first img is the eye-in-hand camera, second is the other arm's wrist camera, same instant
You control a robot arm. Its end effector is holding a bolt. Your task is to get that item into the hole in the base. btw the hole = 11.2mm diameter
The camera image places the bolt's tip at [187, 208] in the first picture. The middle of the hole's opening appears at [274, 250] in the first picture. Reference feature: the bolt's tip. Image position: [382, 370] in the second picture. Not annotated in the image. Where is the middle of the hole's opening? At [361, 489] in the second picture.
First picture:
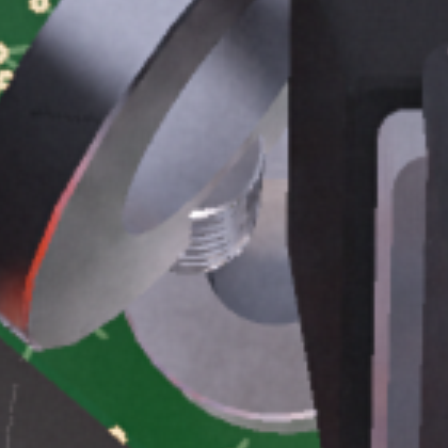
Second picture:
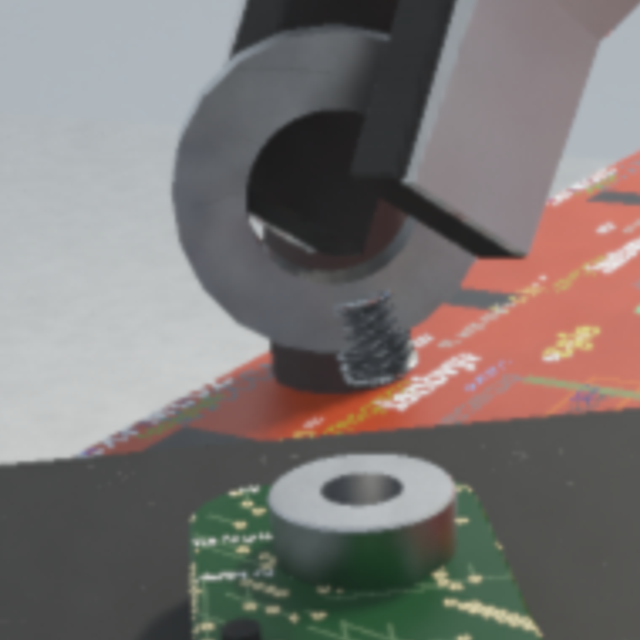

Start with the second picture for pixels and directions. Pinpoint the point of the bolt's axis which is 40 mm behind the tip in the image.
[292, 57]
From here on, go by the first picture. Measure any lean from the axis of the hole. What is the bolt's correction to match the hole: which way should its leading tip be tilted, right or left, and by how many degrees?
Right, 7.9 degrees
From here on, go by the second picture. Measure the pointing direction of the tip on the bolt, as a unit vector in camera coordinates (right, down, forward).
[0.25, 0.86, 0.44]
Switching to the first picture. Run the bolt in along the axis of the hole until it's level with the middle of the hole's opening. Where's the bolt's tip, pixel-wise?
[214, 255]
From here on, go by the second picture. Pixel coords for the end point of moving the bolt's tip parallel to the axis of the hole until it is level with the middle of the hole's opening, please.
[388, 497]
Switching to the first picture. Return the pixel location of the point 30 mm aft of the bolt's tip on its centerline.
[198, 15]
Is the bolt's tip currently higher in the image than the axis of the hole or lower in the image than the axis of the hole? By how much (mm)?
0 mm
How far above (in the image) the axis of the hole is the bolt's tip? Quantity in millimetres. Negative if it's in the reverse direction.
0
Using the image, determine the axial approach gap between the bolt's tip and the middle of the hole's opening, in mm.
18 mm
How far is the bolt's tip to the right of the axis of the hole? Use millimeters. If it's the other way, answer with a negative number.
-5
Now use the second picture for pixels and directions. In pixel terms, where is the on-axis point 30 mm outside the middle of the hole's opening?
[349, 269]
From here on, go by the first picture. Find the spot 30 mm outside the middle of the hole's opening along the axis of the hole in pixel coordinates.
[236, 162]
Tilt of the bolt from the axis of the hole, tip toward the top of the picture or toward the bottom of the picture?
down
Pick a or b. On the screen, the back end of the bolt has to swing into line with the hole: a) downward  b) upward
a
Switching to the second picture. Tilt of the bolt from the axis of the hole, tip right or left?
right
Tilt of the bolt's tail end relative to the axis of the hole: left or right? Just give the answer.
left
